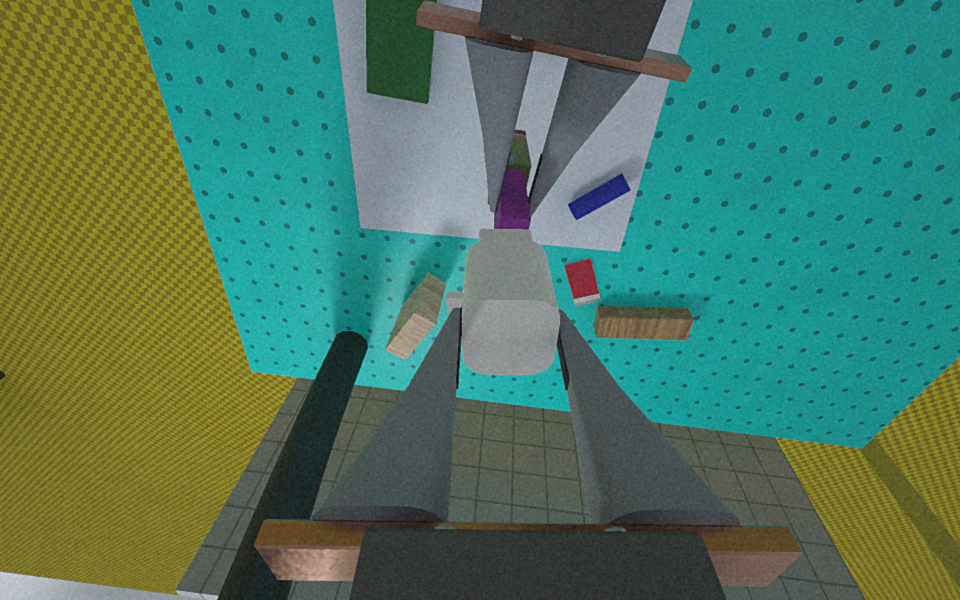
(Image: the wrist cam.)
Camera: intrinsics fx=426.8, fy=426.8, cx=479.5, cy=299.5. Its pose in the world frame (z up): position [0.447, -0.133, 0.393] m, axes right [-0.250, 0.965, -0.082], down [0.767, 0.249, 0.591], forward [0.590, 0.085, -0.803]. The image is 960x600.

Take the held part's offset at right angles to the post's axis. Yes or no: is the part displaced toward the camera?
Yes
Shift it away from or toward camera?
Away
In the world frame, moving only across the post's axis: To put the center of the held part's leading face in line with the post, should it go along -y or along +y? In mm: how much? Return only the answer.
+y, 4.7 mm
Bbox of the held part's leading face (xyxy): [478, 228, 531, 284]
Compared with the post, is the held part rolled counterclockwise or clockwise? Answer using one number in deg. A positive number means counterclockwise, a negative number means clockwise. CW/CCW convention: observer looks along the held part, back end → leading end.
7.5
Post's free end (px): x=511, y=237
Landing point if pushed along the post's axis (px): x=503, y=234
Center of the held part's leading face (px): x=503, y=257
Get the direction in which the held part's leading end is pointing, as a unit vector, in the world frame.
[0.00, -0.08, -1.00]
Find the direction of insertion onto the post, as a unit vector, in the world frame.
[0.00, -0.05, -1.00]
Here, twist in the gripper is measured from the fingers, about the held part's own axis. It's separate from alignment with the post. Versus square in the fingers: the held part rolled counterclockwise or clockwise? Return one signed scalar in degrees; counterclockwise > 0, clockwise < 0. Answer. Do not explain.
0.0
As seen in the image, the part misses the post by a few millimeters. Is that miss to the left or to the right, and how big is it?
To the left, 4.3 mm
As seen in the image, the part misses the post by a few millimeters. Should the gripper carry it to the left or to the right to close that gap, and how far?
To the right, 4.3 mm
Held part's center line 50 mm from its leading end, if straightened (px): x=505, y=328
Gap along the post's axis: 22.7 mm
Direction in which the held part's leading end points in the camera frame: [0.01, -0.61, 0.80]
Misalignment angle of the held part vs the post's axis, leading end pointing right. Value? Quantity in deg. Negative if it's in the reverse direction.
-1.4
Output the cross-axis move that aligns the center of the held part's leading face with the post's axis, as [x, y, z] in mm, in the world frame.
[0.6, 4.7, -0.2]
